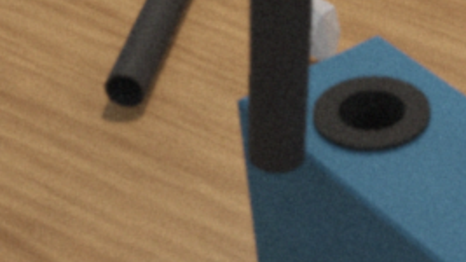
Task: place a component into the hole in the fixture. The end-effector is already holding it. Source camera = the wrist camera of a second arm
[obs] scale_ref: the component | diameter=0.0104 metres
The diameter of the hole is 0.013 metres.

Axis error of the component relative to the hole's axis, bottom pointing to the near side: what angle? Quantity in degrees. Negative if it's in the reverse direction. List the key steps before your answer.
If it were straight, the component would be seen about 52° from end-on
It's seen about 47° from end-on
Its back end leans 52 - 47 = 5° to the near side, so its bottom points to the far side
So: -5
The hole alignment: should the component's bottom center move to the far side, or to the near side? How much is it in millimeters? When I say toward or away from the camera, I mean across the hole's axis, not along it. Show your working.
Bottom at (276, 154), hole at (371, 110)
Gap along the axis ≈ 0.9 mm
Pushed straight in, it lands at (276, 158)
Its miss has a component of 41.2 px to the near side
Scale that way ≈ 3.32 px/mm
Offset = 41.2 / 3.32 = 12.4 mm
So: Far side, 12.4 mm
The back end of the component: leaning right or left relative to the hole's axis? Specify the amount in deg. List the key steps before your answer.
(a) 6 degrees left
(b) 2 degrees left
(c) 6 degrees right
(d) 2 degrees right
Bottom at (276, 154)
30 mm back along its center line: (280, 20)
If it were straight, that would be at (261, 13)
The difference has a component of 19.0 px right
At about 6.09 px/mm, that's 19.0 / 6.09 = 3.1 mm
Its back end leans asin(3.1 / 30) = 6° that way, so its bottom points left
So: c
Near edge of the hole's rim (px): (374, 131)
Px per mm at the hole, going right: 5.3
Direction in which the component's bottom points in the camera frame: [-0.12, 0.71, 0.69]
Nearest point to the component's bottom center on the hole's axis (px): (371, 106)
